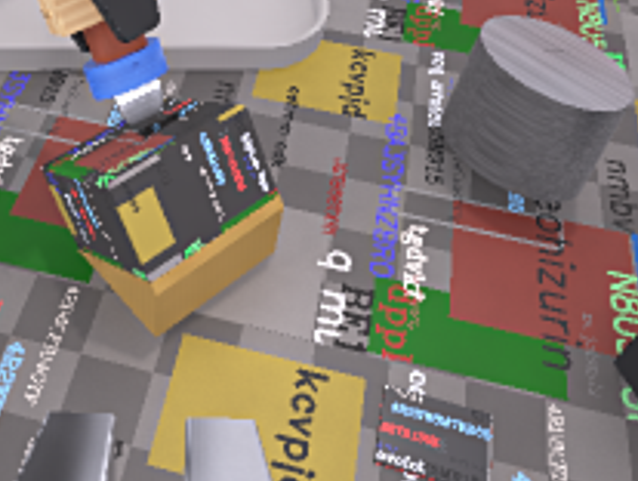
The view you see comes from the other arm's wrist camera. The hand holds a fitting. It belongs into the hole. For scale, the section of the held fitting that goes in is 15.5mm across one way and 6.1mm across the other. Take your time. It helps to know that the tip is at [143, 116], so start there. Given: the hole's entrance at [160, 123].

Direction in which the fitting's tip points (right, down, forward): [0.30, 0.88, 0.36]
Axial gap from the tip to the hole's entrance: 0.48 cm
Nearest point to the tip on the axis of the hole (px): [155, 110]
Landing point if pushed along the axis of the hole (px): [148, 130]
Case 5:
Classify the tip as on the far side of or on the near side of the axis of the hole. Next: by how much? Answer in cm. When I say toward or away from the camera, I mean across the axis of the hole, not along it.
Unclear from this view: probably between 1.30 cm to the near side and 0.20 cm to the far side. A closer look or another angle would help.
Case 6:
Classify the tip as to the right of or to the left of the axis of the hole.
Left
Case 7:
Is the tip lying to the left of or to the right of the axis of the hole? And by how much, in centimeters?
0.43 cm left
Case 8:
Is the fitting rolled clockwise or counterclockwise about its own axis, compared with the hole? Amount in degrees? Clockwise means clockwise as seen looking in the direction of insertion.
Can't tell exactly from this view: probably between 18° clockwise and 12° counterclockwise. A closer look or another angle would help.
